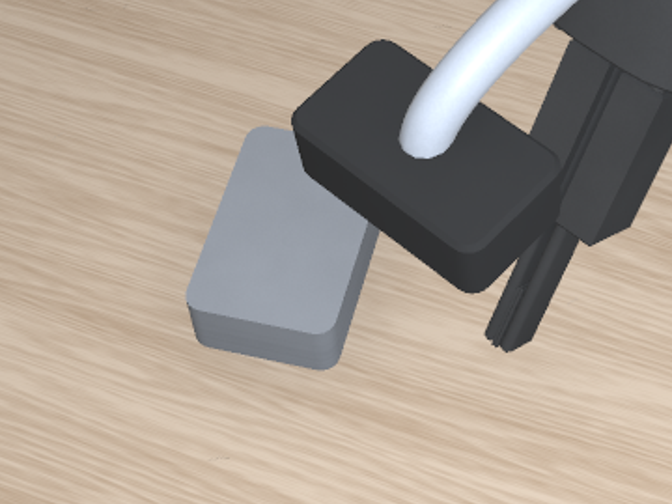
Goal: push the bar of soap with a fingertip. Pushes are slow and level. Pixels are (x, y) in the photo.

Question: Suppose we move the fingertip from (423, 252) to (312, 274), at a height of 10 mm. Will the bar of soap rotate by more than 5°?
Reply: Yes.
